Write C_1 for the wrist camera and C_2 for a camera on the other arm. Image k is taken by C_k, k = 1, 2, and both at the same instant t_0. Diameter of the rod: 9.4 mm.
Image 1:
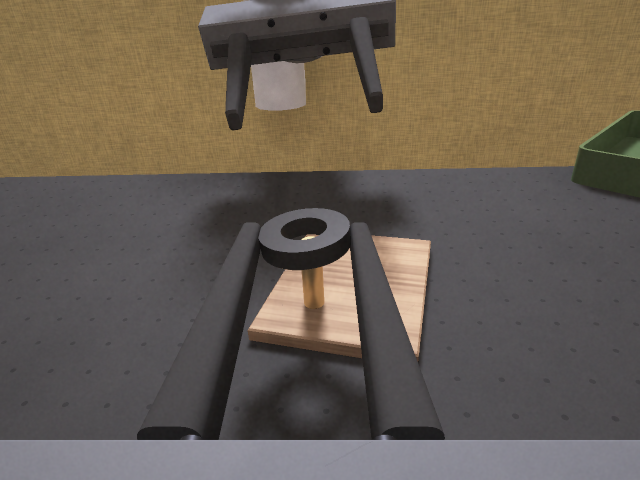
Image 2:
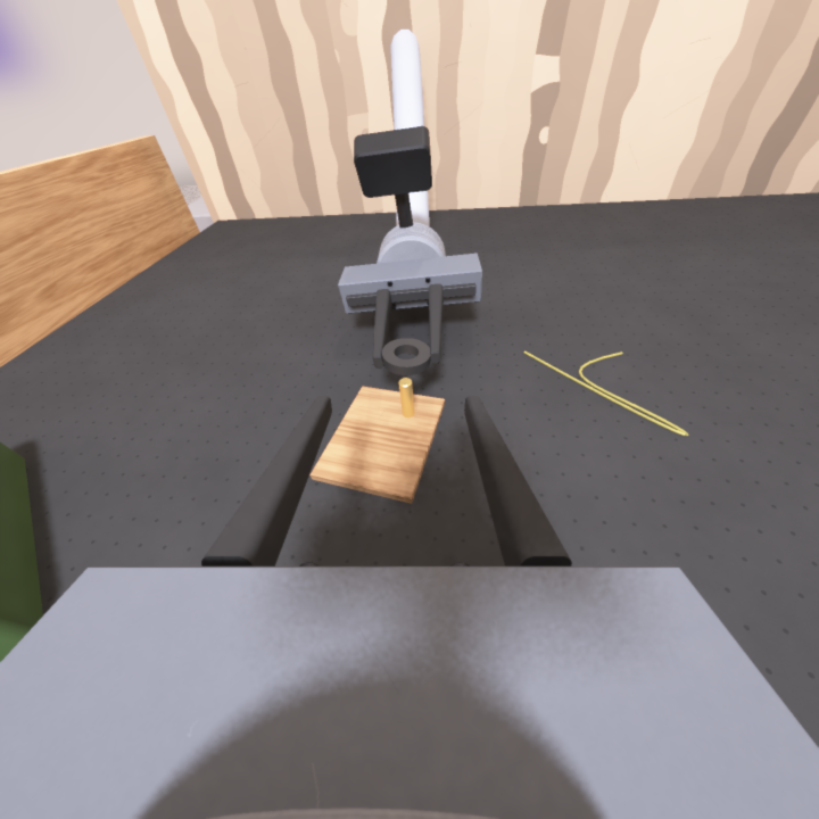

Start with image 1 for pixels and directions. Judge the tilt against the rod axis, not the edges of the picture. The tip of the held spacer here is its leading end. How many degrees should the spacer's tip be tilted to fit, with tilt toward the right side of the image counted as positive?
-4°
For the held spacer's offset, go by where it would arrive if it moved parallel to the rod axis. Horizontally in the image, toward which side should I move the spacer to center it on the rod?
The right.
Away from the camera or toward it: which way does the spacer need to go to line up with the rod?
away
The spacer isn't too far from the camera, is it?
No, it isn't.
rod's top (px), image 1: (310, 241)
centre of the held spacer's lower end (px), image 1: (306, 245)
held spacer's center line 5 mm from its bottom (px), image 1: (304, 234)
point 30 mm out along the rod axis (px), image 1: (305, 173)
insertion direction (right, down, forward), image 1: [0.05, 0.87, 0.49]
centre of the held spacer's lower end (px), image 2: (406, 360)
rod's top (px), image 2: (405, 381)
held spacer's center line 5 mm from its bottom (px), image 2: (406, 354)
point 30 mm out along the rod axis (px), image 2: (401, 346)
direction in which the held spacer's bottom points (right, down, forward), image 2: [0.00, 0.70, 0.71]
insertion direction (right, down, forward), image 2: [0.07, 0.70, 0.71]
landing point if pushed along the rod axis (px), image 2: (407, 367)
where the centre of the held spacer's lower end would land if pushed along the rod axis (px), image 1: (307, 260)
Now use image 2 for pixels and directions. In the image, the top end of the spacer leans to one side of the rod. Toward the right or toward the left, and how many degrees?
Toward the right, 4°
